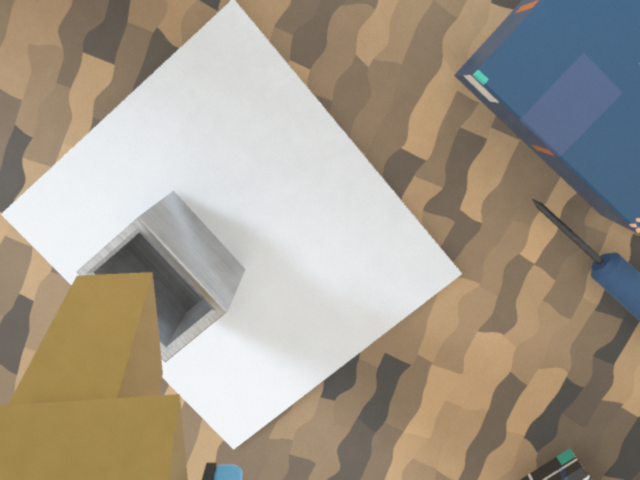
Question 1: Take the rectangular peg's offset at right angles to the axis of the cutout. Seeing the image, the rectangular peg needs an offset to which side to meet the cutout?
The right
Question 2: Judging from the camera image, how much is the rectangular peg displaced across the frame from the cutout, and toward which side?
2.0 mm toward the left
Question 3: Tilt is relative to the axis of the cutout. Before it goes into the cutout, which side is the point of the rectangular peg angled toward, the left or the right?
It's angled toward the left.
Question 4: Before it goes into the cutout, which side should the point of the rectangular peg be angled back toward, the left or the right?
It should be angled back toward the right.
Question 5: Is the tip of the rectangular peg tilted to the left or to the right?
The tip is tilted to the left.
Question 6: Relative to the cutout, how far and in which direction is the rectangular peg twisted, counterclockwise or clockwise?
It's twisted 40° clockwise.
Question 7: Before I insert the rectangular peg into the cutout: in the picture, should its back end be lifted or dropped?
Lifted
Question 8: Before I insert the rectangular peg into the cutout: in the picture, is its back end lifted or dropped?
Dropped
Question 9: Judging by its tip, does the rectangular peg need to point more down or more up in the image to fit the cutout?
down
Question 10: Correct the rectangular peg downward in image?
No
